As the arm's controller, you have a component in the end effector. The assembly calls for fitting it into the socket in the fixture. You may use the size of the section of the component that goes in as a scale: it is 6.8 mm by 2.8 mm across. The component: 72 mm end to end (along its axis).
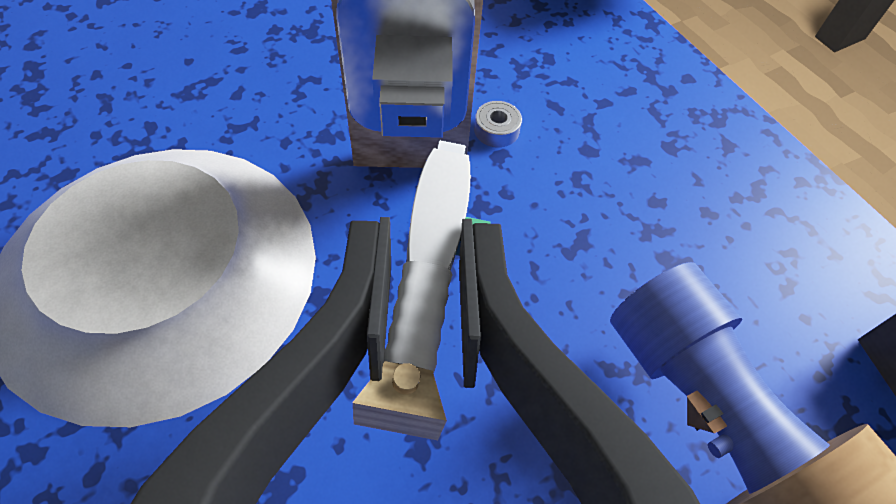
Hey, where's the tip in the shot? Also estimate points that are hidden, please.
(451, 146)
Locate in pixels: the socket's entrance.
(412, 121)
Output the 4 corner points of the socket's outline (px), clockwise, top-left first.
(398, 116), (426, 117), (425, 126), (398, 125)
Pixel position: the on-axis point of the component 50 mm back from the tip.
(417, 323)
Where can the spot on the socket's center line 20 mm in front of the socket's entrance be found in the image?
(409, 182)
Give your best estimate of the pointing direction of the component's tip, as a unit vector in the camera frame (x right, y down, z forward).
[0.16, -0.85, 0.51]
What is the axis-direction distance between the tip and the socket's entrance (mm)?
7.2 mm
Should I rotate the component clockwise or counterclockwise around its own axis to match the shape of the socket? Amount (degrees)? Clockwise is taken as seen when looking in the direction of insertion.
Counterclockwise, 5°
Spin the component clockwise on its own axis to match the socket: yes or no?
No
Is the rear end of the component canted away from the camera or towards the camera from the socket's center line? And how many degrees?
Away, 1°
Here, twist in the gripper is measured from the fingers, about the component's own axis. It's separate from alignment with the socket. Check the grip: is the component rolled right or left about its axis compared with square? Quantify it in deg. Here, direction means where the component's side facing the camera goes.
Right, 5°
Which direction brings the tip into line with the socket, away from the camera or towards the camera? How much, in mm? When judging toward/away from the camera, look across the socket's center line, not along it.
Towards, 1.3 mm
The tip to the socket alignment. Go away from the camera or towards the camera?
Towards
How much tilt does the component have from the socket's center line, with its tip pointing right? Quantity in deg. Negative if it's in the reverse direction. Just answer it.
9
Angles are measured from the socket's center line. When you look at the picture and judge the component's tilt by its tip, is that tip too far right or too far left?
The tip is too far right.
